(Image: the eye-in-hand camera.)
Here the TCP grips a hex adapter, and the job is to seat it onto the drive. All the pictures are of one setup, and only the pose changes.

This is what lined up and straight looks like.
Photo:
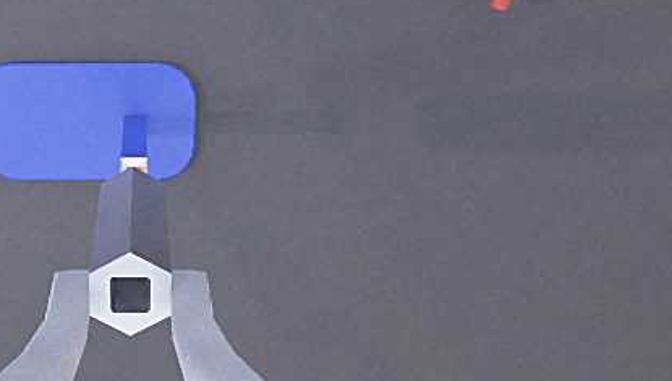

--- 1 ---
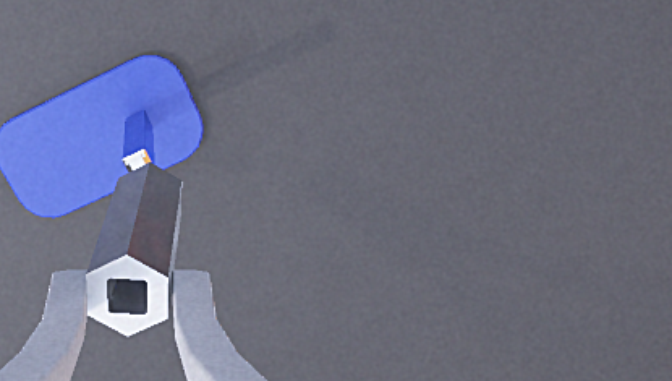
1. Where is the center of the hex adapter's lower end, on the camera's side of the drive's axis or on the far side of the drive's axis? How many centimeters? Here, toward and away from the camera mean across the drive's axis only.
0.3 cm to the camera's side
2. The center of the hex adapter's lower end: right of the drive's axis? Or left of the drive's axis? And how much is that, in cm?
0.3 cm right
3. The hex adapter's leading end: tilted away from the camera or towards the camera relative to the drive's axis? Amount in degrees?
2° towards
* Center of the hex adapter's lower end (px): (149, 196)
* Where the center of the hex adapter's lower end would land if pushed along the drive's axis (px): (148, 154)
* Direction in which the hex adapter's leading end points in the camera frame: [0.09, -0.48, 0.87]

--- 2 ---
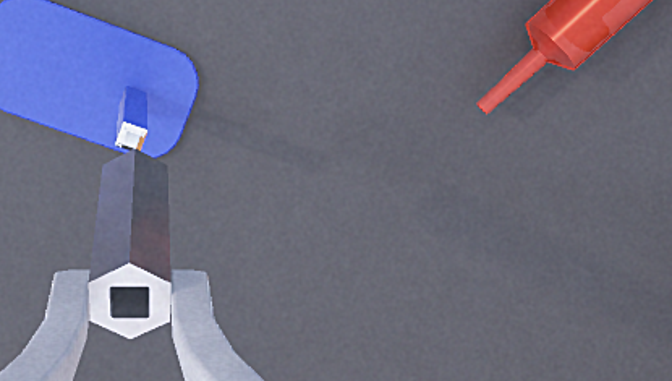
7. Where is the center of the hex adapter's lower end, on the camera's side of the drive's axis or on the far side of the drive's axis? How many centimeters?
0.1 cm to the far side
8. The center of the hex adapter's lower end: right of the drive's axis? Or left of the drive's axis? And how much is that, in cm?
0.1 cm right
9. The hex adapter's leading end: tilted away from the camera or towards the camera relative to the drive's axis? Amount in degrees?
8° towards
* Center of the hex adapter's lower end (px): (135, 181)
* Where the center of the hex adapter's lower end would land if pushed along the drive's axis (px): (136, 142)
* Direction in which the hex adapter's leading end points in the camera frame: [0.01, -0.57, 0.82]

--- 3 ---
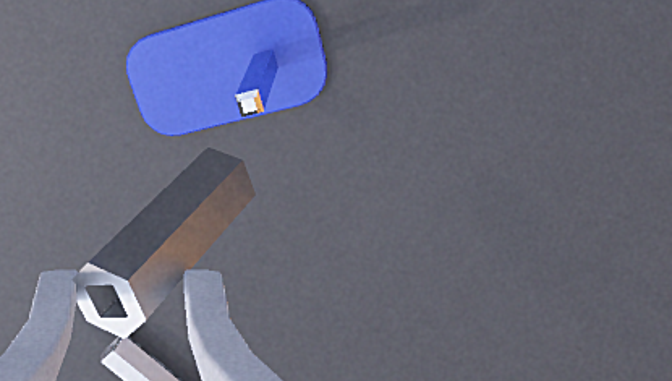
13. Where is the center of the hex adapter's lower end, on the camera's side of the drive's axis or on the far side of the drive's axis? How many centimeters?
0.3 cm to the camera's side
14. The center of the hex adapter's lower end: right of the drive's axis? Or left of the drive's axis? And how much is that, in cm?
0.0 cm
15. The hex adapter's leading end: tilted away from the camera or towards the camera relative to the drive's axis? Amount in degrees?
12° towards
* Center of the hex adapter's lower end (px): (221, 180)
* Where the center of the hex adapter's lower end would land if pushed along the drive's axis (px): (254, 94)
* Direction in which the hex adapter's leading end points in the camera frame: [0.51, -0.55, 0.66]

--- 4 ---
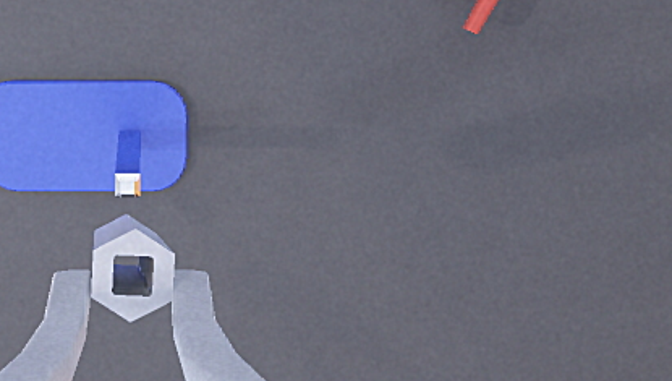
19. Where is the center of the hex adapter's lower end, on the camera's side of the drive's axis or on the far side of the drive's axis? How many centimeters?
0.4 cm to the far side
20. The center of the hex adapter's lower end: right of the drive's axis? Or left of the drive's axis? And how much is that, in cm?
0.0 cm
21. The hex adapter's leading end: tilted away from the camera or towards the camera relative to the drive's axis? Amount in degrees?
19° away
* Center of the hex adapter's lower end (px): (124, 249)
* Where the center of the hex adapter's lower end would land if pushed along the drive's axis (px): (126, 201)
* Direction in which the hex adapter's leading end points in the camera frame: [-0.06, -0.13, 0.99]

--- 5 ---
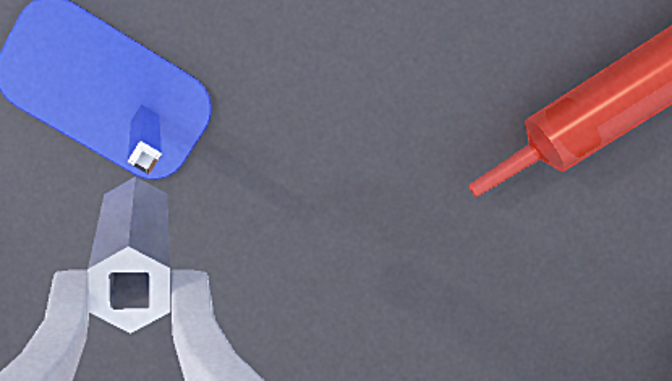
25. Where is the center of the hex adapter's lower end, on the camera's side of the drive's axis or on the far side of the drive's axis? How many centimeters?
0.3 cm to the far side
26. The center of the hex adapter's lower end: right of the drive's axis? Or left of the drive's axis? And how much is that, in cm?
0.2 cm left
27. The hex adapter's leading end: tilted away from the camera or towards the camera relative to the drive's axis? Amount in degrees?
3° away
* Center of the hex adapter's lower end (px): (136, 211)
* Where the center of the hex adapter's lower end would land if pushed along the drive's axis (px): (137, 172)
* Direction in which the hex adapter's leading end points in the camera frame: [0.01, -0.38, 0.92]

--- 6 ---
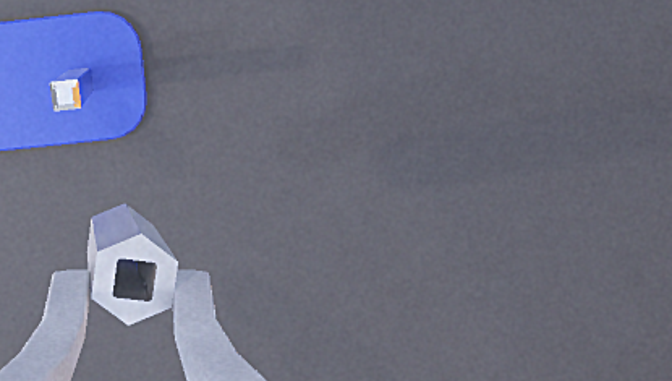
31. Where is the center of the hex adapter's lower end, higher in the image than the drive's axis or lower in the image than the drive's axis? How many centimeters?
3.0 cm lower
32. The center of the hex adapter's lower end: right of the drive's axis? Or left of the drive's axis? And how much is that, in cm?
1.2 cm right
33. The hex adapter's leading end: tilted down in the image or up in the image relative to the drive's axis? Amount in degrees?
7° down
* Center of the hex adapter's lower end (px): (120, 238)
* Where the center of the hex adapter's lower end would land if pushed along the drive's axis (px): (121, 226)
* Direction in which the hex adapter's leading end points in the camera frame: [-0.09, -0.21, 0.97]

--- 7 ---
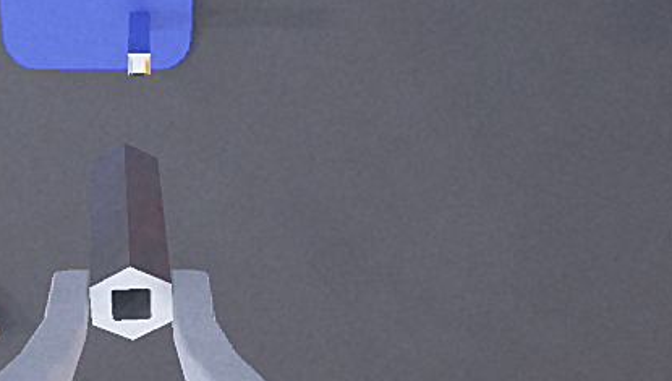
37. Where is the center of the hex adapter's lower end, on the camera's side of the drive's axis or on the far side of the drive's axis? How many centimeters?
0.1 cm to the camera's side
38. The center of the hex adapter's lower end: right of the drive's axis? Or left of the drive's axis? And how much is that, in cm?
0.3 cm left
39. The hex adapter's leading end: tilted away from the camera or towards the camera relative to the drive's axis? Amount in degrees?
2° towards
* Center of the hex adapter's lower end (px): (125, 175)
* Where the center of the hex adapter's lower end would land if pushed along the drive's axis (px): (129, 64)
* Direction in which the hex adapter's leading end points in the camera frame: [-0.05, -0.60, 0.80]
